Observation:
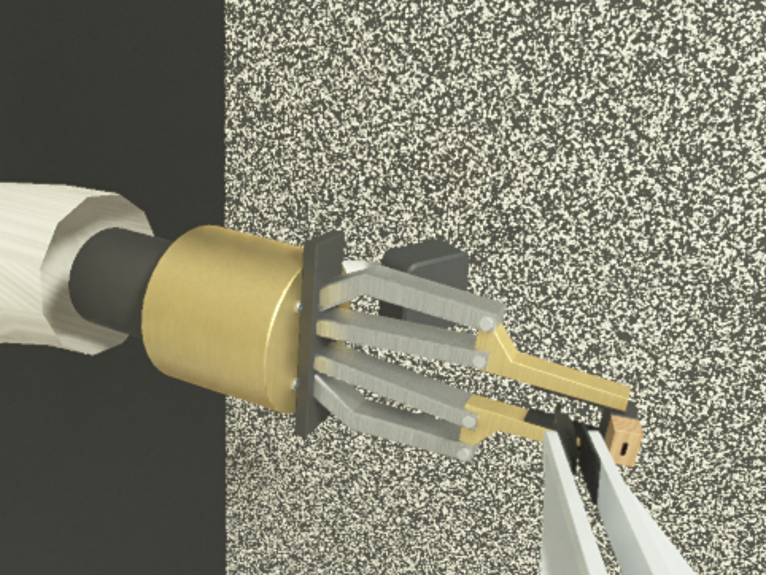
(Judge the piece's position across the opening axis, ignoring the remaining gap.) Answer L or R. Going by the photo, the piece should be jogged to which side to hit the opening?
R
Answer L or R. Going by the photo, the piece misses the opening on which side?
L
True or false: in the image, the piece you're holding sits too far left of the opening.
True
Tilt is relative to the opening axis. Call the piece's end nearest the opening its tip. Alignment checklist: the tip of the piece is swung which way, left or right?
left
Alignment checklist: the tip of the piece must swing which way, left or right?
right
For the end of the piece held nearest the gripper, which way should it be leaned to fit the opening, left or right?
left
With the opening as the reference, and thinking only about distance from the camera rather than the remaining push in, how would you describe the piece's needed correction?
Further from the camera
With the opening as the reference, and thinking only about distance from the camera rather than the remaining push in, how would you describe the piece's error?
Closer to the camera than the target
